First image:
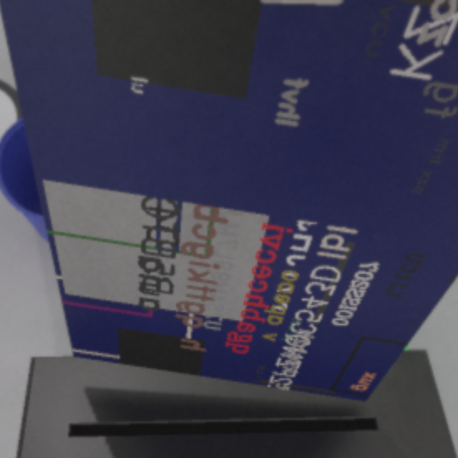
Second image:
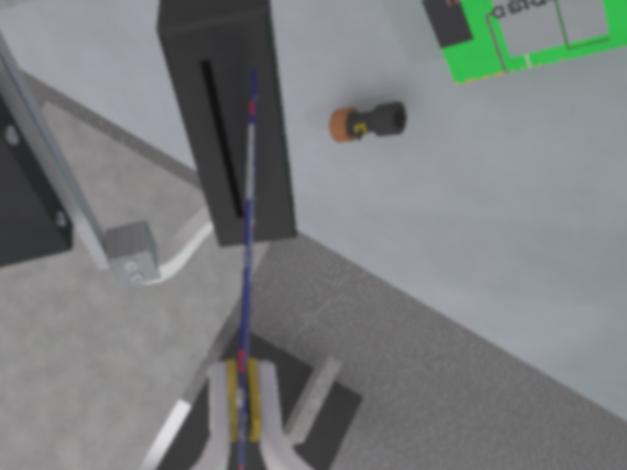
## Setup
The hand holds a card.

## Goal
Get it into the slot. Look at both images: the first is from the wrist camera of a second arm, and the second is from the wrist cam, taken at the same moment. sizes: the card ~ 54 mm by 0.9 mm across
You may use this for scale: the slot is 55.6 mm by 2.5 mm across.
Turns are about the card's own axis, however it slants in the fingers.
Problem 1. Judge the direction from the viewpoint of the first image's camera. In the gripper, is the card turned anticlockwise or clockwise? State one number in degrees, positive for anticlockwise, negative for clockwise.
3
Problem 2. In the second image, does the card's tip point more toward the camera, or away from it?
Away
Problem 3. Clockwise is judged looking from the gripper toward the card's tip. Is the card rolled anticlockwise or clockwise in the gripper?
Anticlockwise
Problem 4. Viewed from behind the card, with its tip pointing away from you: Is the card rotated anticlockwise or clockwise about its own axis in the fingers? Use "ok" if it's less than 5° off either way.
ok
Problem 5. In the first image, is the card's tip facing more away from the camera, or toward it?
Away
